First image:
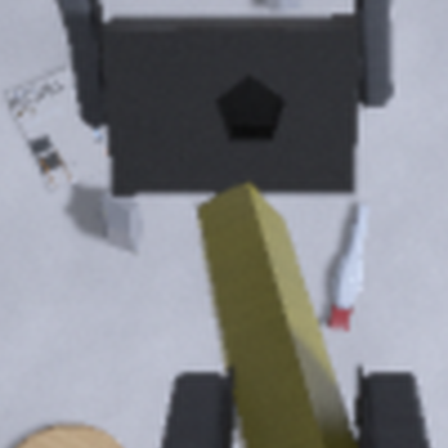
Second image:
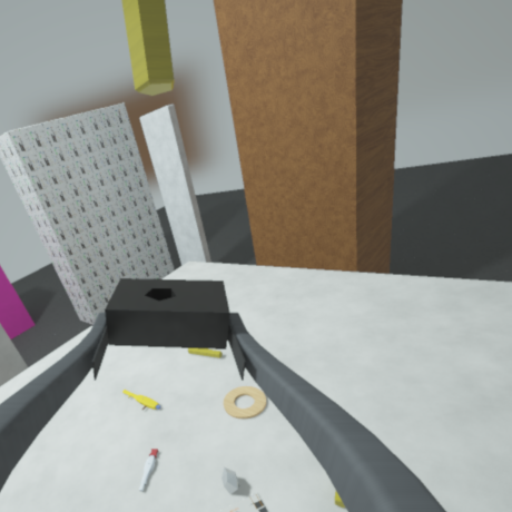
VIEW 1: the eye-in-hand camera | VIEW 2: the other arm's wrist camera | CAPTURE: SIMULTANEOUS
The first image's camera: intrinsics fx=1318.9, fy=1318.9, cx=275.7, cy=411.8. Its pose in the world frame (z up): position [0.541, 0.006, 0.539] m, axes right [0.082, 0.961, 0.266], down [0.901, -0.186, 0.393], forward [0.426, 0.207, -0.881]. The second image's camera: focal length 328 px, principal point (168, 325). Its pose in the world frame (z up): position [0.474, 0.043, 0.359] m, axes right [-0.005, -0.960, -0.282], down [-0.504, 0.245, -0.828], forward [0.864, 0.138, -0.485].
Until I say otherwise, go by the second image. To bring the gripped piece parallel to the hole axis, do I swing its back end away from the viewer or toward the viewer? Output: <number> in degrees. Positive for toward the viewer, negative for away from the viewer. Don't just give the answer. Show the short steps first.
Tip at (156, 89)
10 mm back along its center line: (151, 48)
If it were straight, that would be at (156, 45)
The difference has a component of 1.4 px away from the viewer
At about 0.81 px/mm, that's 1.4 / 0.81 = 1.7 mm
Its back end leans asin(1.7 / 10) = 10° that way, so its tip points toward the viewer
Answer: 10
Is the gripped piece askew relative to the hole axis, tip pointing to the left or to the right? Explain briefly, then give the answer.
Tip at (156, 89)
10 mm back along its center line: (151, 48)
If it were straight, that would be at (156, 45)
The difference has a component of 4.6 px to the left
At about 3.52 px/mm, that's 4.6 / 3.52 = 1.3 mm
Its back end leans asin(1.3 / 10) = 7° that way, so its tip points to the right
Answer: right
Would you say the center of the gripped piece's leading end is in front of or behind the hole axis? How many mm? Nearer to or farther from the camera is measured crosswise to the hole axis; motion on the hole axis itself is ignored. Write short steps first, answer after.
The second image: tip at (156, 89), hole at (160, 293)
The first image: tip at (236, 222), hole at (250, 112)
Let g be the gap along the axis, d the offset away from the second image's camera, and s the offset to the right in the second image
s ≈ 0.0 mm
In the second image it looks 60.5 mm out along the axis: 0.91 g + 0.42 d = 60.5
In the first image it looks 14.7 mm out along the axis: 0.22 g + 0.95 d + 0.23 s = 14.7
Solving: g = 66.4 mm, d = 0.1 mm
Answer: behind, 0.1 mm
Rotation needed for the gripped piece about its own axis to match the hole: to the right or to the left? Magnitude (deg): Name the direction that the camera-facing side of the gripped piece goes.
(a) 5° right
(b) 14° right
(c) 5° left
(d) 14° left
b
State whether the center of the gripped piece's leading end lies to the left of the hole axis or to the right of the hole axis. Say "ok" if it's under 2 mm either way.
ok
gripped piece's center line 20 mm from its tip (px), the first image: (255, 295)
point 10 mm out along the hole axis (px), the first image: (248, 124)
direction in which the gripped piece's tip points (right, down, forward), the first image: [-0.14, -0.56, 0.81]
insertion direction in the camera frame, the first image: [0.01, -0.43, 0.90]
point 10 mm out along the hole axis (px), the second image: (160, 270)
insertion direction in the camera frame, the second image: [0.01, 0.86, 0.50]
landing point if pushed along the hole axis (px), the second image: (160, 293)
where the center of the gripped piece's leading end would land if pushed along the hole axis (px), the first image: (250, 112)
